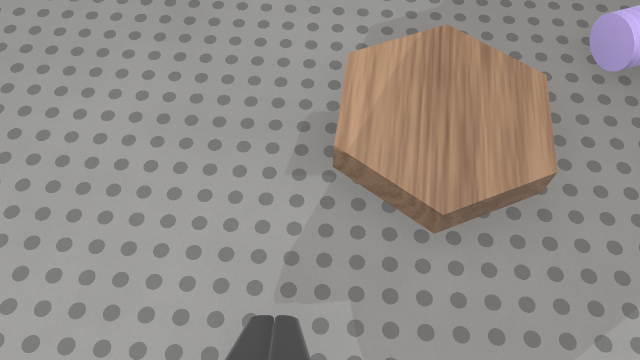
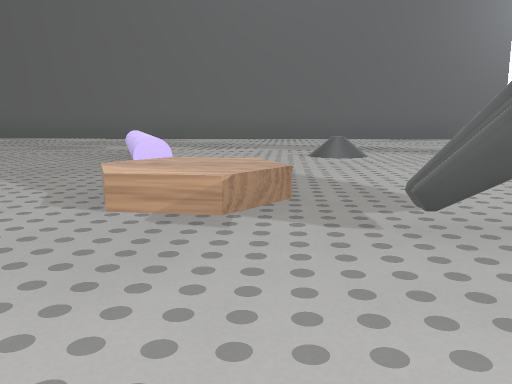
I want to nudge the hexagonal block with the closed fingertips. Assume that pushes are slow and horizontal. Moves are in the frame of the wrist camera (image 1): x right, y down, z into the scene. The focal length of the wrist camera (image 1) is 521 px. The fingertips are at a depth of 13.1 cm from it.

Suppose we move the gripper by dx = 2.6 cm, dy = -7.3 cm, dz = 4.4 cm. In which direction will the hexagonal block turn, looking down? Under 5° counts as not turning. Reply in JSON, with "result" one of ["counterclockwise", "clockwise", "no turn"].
{"result": "clockwise"}

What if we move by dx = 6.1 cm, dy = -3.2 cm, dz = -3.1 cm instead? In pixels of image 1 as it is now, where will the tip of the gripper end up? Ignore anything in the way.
[576, 201]

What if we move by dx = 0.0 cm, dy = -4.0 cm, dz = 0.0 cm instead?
[274, 166]

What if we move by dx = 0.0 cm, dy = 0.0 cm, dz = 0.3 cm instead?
[276, 321]

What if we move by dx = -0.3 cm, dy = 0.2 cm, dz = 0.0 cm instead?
[263, 334]
